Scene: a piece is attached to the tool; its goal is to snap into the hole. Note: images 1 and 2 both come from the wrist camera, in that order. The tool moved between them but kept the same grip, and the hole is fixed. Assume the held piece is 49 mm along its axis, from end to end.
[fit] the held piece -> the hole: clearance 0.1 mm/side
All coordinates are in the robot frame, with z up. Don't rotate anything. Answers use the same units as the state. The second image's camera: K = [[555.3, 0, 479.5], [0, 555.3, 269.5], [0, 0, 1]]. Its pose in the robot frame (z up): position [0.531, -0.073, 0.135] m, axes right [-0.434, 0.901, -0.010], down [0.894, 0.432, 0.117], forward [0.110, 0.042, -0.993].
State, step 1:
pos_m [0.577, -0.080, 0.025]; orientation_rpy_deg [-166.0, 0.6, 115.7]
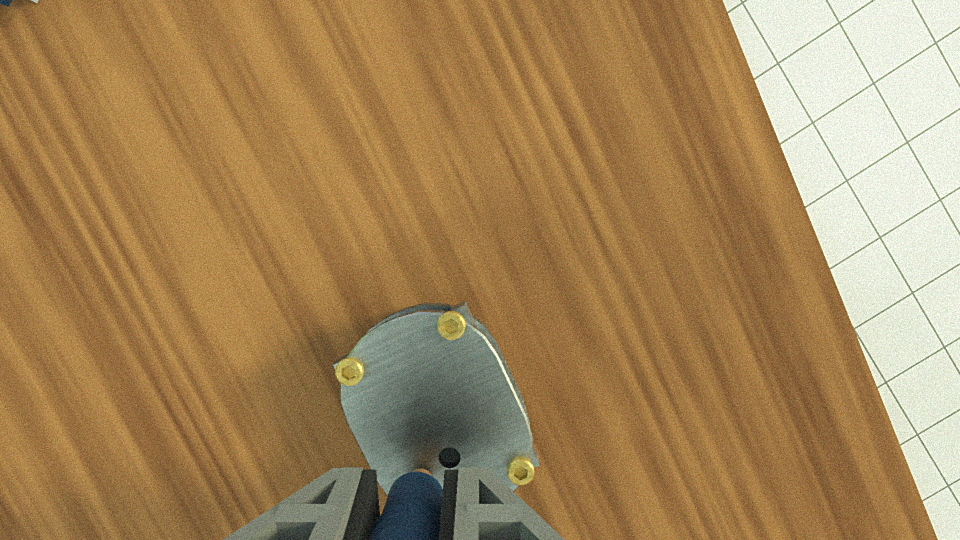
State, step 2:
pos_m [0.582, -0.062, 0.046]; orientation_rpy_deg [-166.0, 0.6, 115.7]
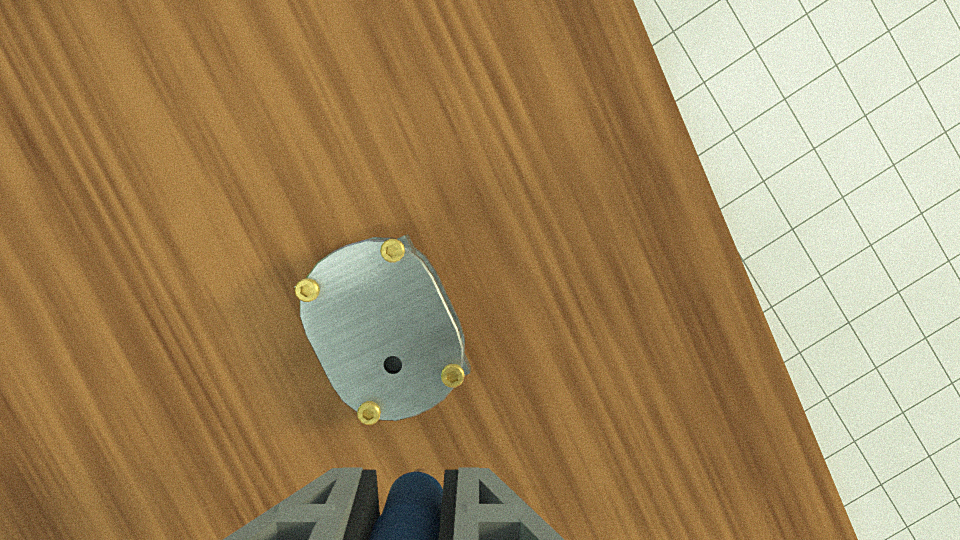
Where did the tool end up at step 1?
[0.577, -0.080, 0.025]
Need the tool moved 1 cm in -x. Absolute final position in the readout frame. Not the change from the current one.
[0.572, -0.062, 0.046]
